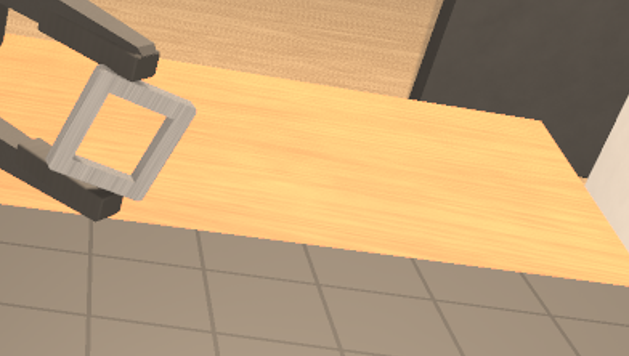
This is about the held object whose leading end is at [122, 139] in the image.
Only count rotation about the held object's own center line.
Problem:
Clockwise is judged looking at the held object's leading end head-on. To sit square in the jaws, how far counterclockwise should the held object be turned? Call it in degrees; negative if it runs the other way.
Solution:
+18.2
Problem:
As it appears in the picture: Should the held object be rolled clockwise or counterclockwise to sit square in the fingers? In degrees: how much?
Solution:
counterclockwise, 18.2 degrees
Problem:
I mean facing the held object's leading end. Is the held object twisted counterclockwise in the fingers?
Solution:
no
